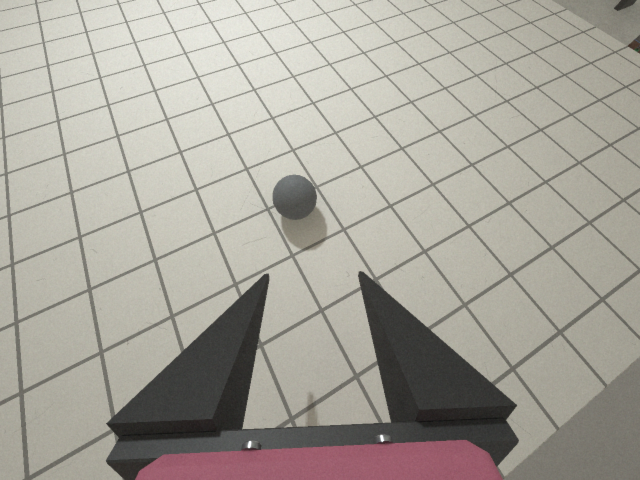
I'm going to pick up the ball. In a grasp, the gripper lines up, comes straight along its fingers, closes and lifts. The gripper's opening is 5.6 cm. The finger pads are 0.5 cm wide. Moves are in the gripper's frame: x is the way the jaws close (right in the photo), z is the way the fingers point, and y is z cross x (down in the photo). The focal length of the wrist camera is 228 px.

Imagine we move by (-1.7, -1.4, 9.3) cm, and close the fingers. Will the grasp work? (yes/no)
yes

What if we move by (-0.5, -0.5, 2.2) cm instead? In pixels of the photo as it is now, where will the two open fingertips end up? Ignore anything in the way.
(266, 250) and (346, 249)

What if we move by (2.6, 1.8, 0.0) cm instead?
(311, 297) and (394, 294)

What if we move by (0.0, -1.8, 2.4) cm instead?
(272, 233) and (353, 231)

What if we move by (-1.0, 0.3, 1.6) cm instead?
(258, 265) and (339, 263)
